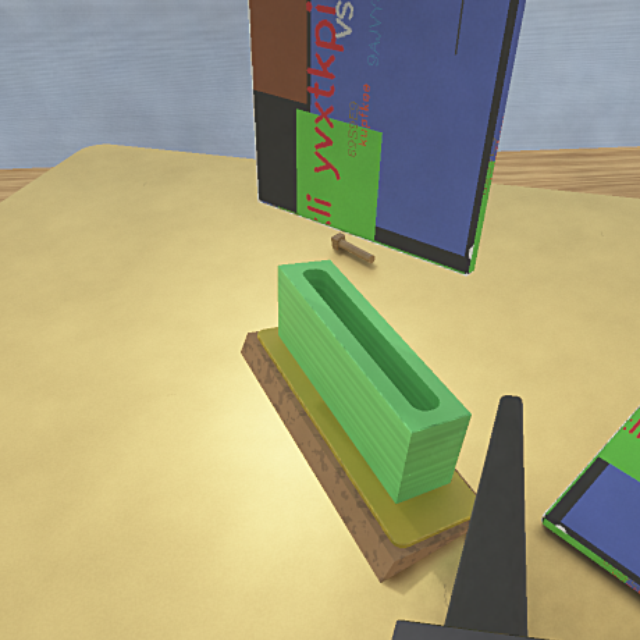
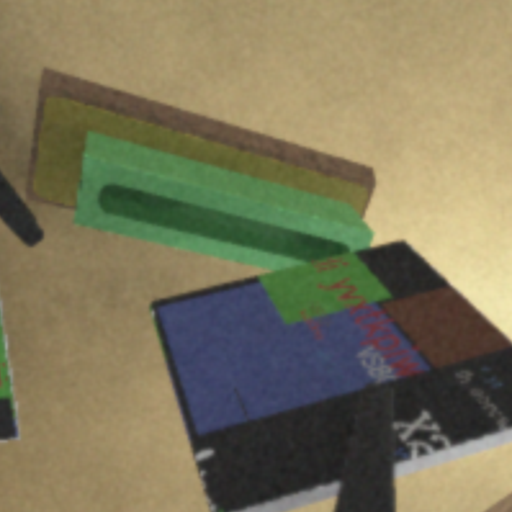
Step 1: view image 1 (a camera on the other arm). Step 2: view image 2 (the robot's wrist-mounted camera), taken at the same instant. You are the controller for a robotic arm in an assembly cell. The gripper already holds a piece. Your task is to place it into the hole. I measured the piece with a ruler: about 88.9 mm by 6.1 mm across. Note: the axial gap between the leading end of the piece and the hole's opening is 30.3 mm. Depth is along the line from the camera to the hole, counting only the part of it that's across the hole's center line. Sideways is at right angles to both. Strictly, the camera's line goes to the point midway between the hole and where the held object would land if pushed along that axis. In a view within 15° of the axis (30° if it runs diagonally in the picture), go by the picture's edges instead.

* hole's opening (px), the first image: (363, 330)
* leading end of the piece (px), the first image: (359, 235)
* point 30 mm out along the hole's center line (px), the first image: (372, 254)
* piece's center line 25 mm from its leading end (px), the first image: (363, 157)
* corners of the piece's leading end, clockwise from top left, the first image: (261, 203), (269, 201), (469, 272), (464, 275)
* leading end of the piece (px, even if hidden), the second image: (281, 275)
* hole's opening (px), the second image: (231, 229)
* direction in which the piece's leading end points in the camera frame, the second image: [-0.30, -0.58, 0.75]
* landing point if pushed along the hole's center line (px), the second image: (265, 242)
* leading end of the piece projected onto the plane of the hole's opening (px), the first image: (351, 310)
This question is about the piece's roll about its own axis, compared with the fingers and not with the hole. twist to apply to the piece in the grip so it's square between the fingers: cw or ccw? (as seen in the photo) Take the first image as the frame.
cw
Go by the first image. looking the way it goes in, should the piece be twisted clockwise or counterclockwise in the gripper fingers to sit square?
clockwise
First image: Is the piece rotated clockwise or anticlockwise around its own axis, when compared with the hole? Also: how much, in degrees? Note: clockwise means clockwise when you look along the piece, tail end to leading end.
26° anticlockwise
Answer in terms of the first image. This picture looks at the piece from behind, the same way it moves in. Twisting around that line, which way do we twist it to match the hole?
Clockwise.
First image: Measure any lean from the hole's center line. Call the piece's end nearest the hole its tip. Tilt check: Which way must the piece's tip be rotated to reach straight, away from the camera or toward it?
The tip must be rotated 6° away from the camera.
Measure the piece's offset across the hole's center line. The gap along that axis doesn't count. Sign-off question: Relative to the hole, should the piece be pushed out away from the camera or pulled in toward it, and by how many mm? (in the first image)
In toward the camera, 12.2 mm
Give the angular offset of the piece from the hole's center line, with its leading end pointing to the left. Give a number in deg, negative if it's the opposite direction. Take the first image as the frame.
-2
